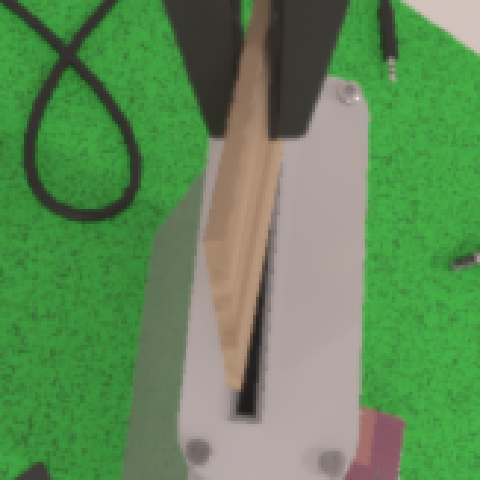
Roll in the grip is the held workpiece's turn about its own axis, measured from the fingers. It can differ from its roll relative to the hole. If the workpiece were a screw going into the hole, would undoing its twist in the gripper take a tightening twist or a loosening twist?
It would take a loosening twist of 10 degrees.

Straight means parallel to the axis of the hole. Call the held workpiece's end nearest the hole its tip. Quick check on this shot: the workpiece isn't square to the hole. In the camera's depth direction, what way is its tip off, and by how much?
Toward the camera, 3°

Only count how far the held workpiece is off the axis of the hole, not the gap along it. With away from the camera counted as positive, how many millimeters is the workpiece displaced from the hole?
2.8 mm

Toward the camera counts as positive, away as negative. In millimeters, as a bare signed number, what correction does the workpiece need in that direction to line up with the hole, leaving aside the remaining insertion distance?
2.8

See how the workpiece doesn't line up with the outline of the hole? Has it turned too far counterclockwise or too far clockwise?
clockwise

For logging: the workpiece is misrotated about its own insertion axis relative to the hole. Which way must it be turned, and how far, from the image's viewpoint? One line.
counterclockwise 5 degrees

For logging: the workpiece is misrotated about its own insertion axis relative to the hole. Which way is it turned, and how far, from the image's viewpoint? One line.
clockwise 5 degrees
